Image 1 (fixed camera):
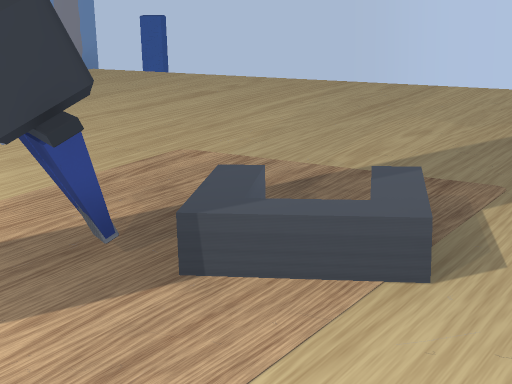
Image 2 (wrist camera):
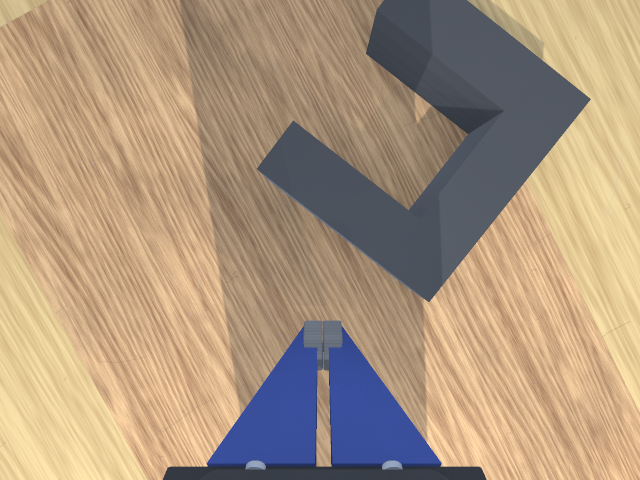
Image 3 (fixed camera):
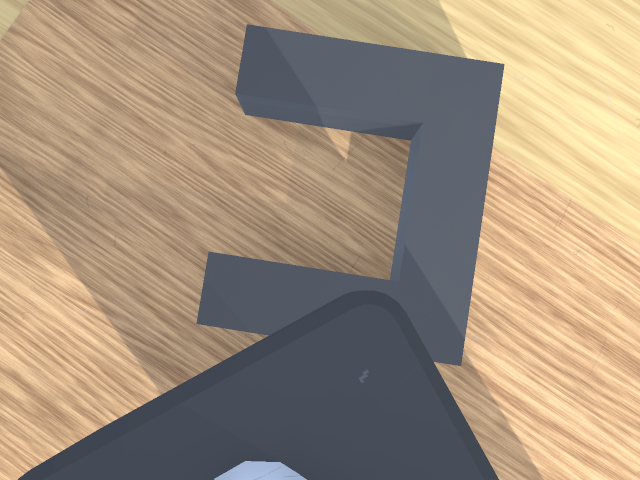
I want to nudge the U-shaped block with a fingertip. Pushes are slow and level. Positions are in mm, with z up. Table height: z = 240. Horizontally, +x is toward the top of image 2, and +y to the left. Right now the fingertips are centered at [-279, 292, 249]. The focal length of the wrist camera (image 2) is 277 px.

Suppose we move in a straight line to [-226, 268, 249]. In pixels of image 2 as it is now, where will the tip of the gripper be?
[372, 217]

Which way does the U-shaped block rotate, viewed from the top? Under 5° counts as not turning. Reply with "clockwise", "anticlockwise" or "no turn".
no turn

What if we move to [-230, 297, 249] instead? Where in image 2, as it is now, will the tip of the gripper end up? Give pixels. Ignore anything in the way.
[312, 224]
